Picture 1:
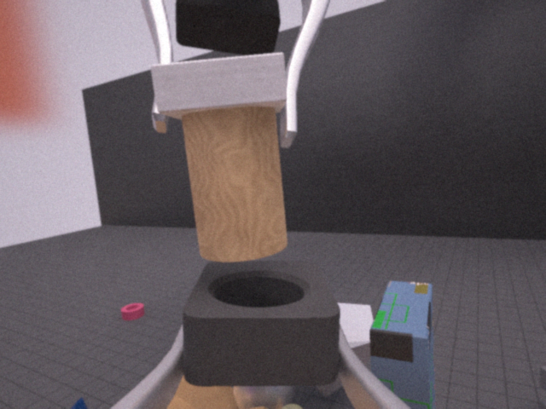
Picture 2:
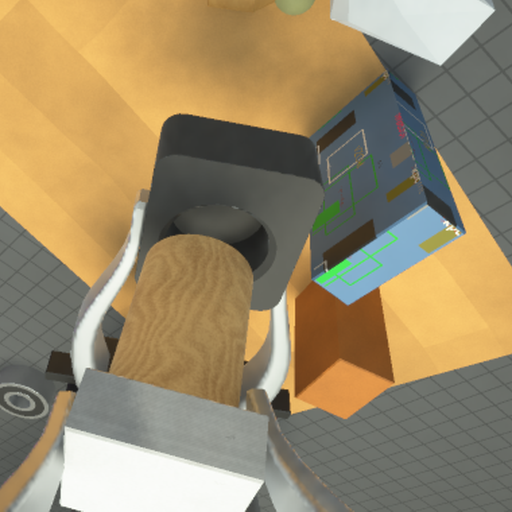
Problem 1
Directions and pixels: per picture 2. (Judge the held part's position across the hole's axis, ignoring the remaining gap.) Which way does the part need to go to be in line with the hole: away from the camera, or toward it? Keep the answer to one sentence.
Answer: It needs to go away from the camera.

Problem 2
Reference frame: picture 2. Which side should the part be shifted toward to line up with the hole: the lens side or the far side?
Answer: the far side

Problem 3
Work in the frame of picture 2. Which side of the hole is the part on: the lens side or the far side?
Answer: the lens side

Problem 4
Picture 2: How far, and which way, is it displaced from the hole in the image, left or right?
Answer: 5.0 mm left

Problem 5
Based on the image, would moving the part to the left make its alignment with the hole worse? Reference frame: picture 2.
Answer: Yes

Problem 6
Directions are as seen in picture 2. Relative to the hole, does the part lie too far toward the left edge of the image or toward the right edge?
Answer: It lies too far toward the left edge.

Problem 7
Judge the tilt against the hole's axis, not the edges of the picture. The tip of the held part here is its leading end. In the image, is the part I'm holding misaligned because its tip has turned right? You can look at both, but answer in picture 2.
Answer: Yes
